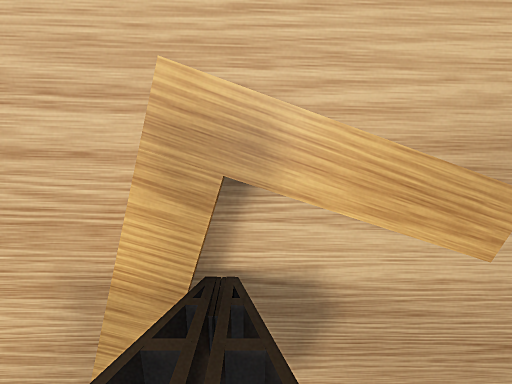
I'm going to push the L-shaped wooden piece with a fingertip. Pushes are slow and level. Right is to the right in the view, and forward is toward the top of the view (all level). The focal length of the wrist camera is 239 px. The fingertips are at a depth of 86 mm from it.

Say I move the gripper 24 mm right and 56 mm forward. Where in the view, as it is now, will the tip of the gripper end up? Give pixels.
(294, 131)

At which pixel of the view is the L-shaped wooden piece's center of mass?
(252, 221)

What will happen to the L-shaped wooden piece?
It slides along with almost no turn.

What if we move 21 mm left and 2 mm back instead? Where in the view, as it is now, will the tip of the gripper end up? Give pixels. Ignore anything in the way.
(163, 298)

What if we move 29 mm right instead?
(302, 292)

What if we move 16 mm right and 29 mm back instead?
(266, 356)

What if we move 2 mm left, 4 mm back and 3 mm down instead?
(219, 297)
